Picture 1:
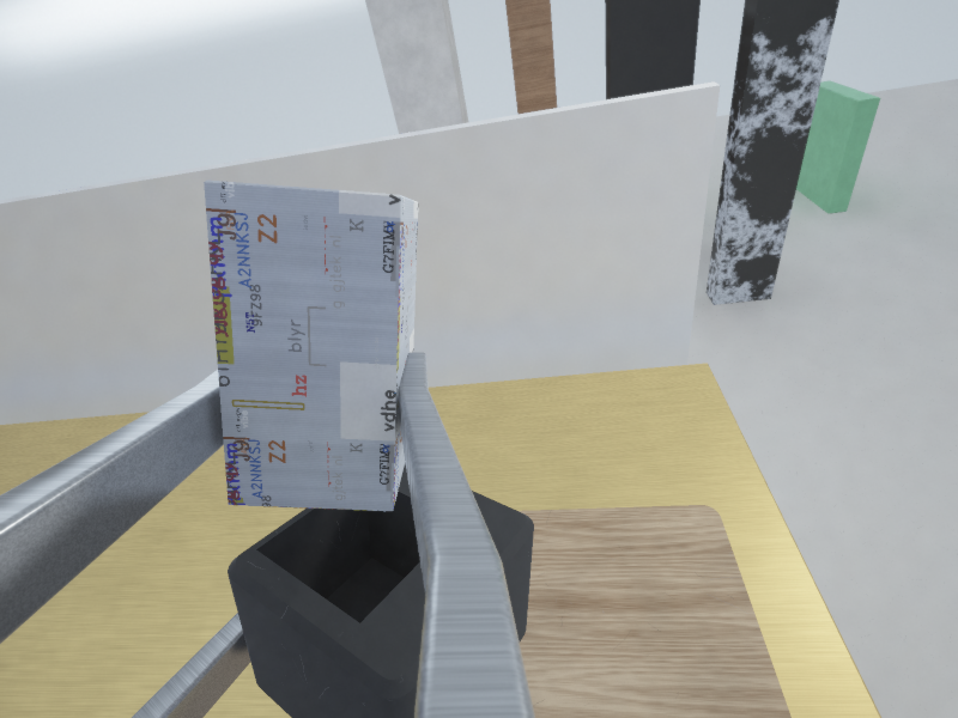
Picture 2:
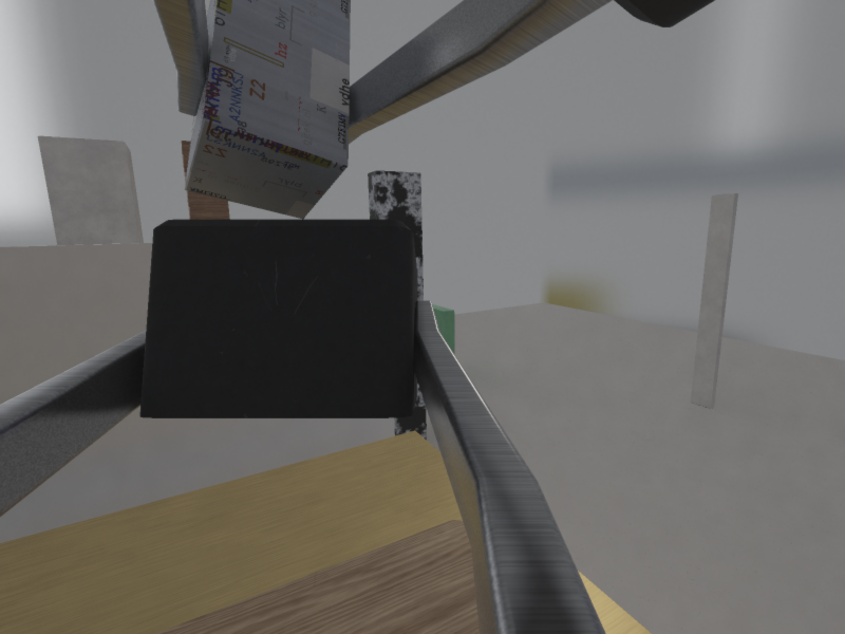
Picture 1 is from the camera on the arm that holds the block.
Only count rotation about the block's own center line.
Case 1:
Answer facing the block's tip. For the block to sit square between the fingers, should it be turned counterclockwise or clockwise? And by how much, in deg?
0 deg
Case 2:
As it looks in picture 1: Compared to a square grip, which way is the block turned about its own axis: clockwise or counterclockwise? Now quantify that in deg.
0 deg
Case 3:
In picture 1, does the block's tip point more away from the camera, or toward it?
away
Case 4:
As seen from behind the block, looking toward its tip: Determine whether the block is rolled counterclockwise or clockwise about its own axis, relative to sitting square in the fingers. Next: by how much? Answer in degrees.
0 deg
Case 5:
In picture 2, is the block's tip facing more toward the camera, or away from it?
toward
